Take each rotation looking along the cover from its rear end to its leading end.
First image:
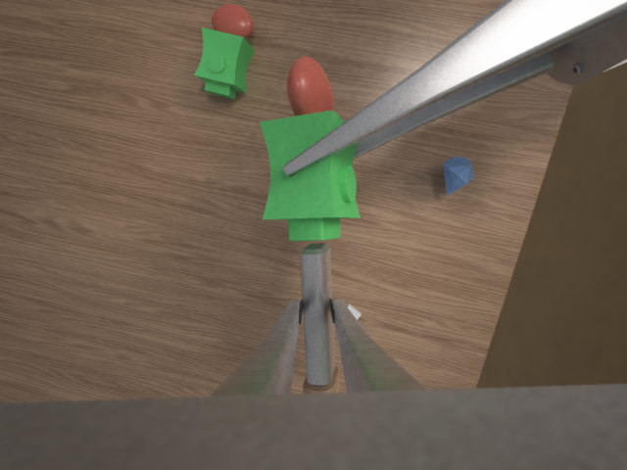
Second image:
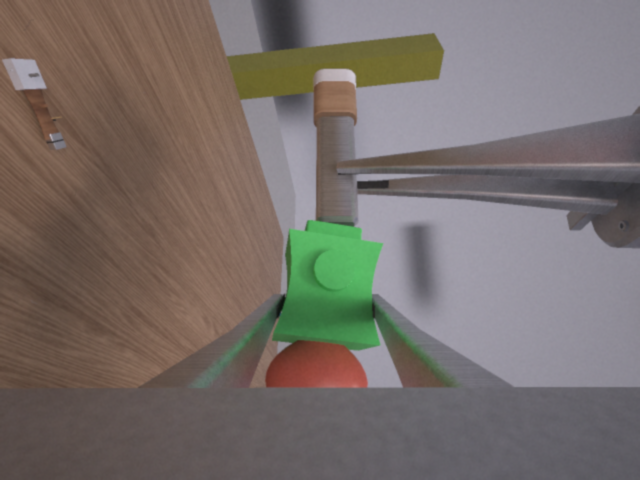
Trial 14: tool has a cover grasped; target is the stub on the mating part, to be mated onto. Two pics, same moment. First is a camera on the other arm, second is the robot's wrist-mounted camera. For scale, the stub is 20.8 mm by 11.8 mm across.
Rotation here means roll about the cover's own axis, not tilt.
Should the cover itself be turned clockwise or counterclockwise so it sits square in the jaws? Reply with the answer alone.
Counterclockwise

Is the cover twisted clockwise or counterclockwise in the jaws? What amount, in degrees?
Clockwise, 10 degrees
